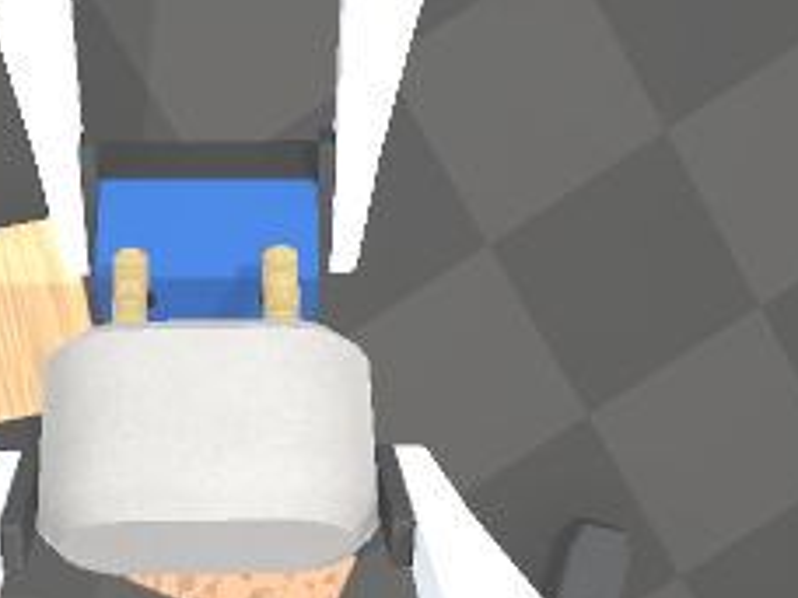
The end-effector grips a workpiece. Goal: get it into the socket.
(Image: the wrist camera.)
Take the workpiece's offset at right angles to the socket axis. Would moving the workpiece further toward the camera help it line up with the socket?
No

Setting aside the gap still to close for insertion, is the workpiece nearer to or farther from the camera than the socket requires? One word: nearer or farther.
nearer

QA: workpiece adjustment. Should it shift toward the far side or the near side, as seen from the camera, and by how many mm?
Far side, 14.3 mm
